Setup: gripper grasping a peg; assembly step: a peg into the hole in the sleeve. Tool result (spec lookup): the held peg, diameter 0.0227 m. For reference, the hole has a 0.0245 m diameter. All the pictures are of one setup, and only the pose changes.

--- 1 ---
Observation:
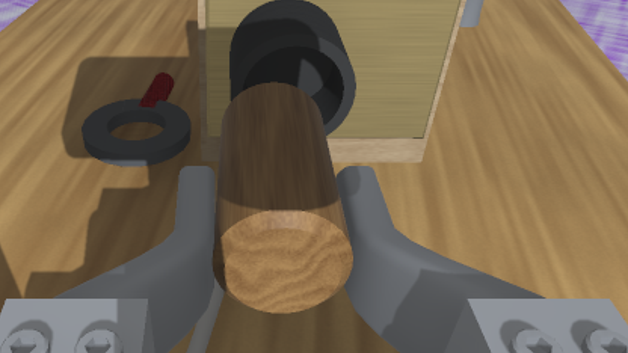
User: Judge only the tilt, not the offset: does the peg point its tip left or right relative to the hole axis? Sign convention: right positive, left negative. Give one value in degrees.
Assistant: 1
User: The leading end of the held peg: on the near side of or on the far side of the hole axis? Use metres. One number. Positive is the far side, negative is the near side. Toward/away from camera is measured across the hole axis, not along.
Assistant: 0.0007
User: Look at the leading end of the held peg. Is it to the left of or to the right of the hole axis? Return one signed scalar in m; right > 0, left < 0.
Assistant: -0.0060
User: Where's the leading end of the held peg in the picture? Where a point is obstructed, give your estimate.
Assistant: (271, 124)

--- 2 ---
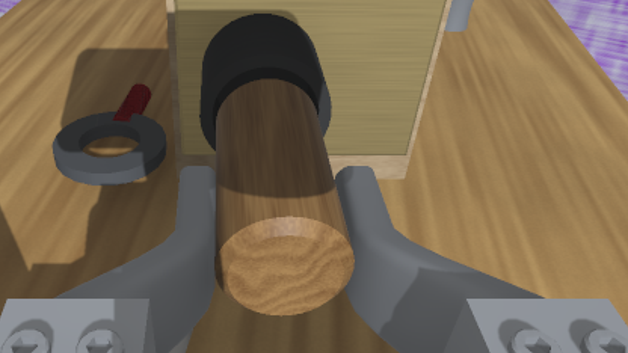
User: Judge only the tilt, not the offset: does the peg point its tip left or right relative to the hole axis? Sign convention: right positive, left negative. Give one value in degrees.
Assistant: 0
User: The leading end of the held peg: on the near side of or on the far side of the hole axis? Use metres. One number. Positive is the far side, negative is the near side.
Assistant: 0.0000
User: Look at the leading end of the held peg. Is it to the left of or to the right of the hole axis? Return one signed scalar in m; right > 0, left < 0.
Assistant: 0.0000
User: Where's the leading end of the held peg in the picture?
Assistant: (265, 120)

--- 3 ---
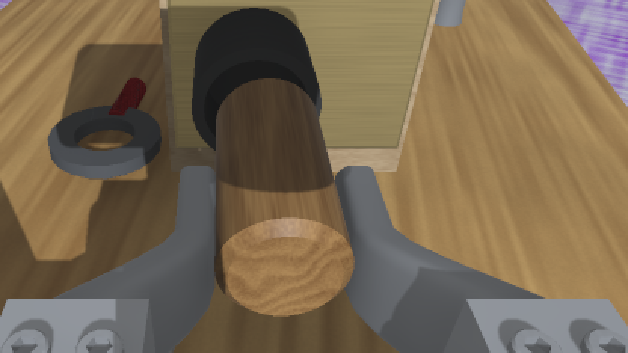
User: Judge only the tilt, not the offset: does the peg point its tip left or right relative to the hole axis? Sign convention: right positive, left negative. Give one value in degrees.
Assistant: 0
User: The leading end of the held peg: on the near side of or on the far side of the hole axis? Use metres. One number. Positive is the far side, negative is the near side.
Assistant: 0.0003
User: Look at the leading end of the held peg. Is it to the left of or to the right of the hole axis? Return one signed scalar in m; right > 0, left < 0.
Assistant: 0.0019
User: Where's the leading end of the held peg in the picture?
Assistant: (265, 119)

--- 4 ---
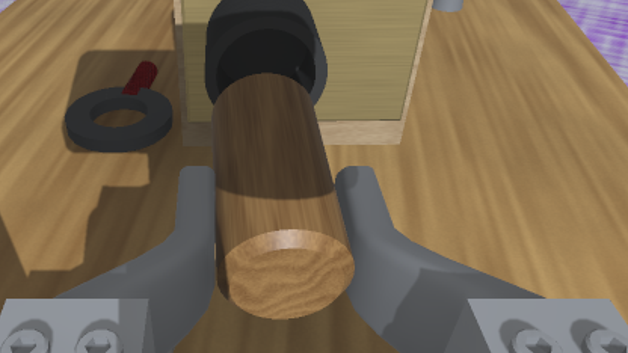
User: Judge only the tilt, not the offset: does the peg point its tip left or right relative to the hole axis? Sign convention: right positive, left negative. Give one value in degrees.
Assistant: -1
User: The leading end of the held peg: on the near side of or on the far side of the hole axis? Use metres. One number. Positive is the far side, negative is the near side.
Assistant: 0.0004
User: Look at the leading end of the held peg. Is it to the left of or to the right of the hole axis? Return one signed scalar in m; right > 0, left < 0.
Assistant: -0.0019
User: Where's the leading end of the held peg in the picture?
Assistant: (261, 113)

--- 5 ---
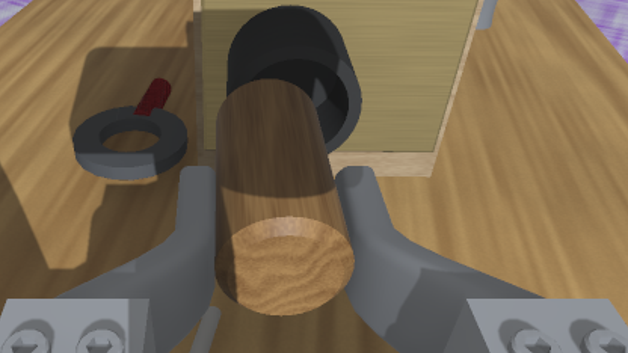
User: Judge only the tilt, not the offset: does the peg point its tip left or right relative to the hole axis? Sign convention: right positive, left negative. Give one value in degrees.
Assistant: -1
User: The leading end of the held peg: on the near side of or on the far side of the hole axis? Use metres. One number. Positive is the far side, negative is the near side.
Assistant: 0.0015
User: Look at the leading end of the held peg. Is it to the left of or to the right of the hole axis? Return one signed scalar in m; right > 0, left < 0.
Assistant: -0.0064
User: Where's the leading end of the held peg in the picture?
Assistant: (265, 120)

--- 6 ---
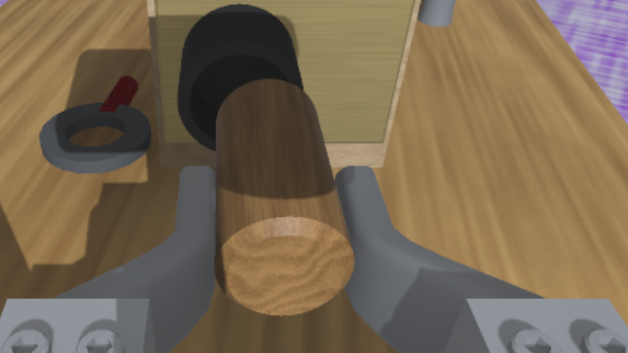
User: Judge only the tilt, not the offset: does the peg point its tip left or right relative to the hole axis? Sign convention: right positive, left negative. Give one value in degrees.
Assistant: 0
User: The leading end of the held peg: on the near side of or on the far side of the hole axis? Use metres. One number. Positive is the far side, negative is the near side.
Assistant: 0.0007
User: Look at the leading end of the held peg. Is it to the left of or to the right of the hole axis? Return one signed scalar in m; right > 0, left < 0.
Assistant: 0.0054
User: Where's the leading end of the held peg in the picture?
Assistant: (265, 120)

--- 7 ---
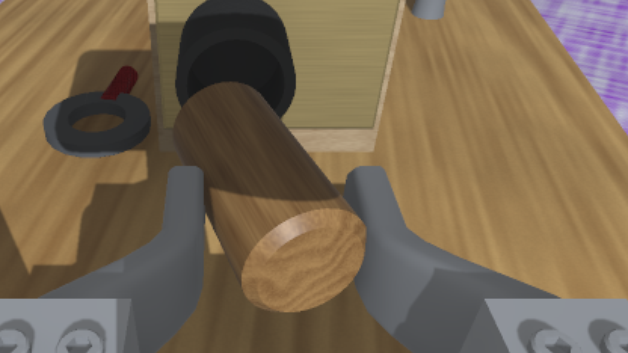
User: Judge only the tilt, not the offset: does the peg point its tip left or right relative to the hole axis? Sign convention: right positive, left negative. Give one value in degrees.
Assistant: -18
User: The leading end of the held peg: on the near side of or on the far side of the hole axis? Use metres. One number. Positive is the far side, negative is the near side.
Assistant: 0.0000
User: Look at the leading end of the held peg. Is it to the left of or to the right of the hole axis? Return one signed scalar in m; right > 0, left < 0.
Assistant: -0.0041
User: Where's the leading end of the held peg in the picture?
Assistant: (219, 124)

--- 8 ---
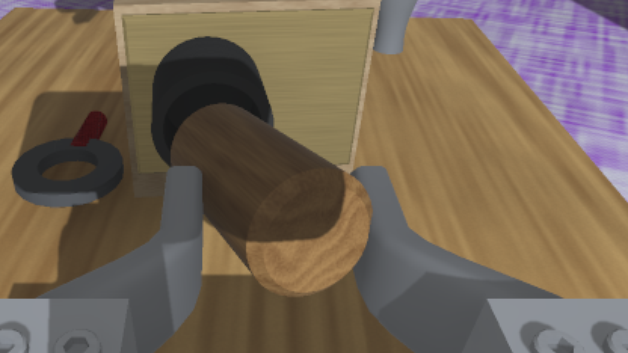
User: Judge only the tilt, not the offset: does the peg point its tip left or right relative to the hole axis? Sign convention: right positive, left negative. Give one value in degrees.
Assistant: -17
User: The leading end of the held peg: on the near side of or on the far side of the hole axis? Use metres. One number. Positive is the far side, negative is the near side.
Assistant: 0.0000
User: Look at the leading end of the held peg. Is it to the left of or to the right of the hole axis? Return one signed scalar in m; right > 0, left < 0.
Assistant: -0.0001
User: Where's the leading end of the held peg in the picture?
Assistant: (215, 150)
